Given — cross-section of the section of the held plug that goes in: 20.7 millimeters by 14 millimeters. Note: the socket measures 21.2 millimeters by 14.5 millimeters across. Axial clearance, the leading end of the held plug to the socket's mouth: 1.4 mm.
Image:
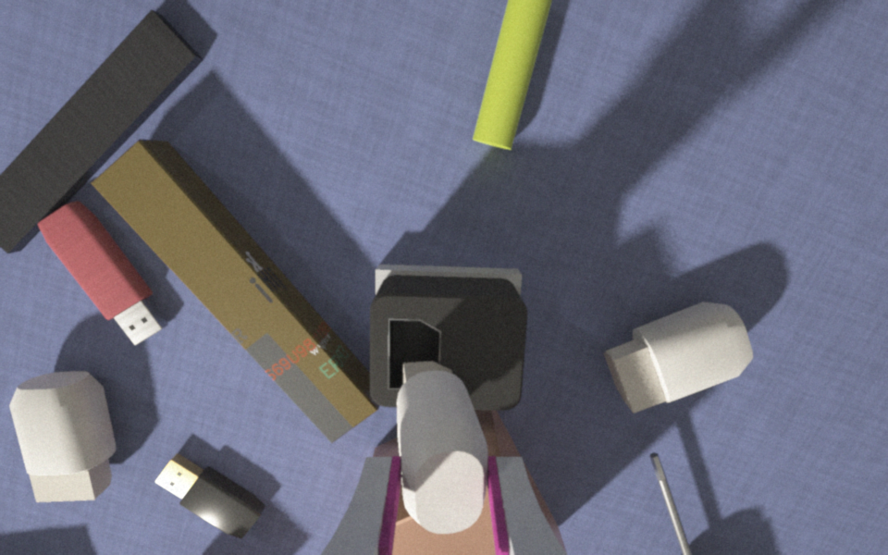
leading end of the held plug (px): [427, 393]
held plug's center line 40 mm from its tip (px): [447, 484]
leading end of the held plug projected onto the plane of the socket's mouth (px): [427, 391]
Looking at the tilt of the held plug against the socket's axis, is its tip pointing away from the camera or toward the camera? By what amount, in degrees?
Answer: toward, 2°
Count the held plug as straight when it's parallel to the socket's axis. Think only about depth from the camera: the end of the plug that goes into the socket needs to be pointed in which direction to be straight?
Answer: Away from the camera
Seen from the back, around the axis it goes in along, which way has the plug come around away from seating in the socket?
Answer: Counterclockwise
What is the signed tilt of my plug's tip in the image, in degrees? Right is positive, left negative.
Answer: -8°
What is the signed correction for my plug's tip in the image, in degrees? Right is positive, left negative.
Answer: 8°
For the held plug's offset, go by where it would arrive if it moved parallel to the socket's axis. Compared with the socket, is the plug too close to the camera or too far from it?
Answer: Too far
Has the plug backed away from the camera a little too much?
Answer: Yes
